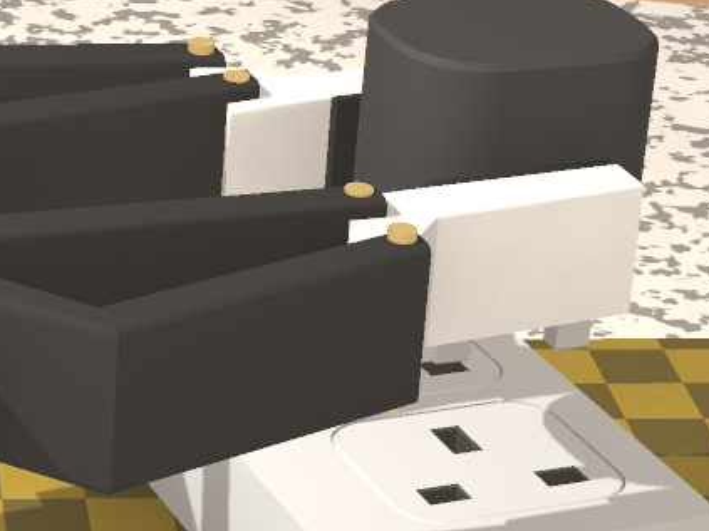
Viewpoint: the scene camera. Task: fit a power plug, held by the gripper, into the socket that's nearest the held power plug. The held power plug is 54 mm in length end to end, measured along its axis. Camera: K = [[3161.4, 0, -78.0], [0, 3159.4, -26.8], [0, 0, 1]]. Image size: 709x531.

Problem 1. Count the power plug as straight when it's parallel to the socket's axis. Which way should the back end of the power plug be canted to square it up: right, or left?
It should be canted left.
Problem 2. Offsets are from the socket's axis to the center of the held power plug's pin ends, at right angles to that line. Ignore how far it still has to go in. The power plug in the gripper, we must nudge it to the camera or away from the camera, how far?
To the camera, 1.2 mm.
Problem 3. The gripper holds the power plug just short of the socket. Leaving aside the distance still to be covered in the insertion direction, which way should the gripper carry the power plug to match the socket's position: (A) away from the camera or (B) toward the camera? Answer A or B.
B
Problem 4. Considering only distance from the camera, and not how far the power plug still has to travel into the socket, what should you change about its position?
Move it closer to the camera
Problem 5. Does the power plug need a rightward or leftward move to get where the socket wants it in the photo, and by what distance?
Rightward, 1.3 mm
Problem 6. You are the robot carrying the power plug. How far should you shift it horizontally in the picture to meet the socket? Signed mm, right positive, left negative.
+1.3 mm
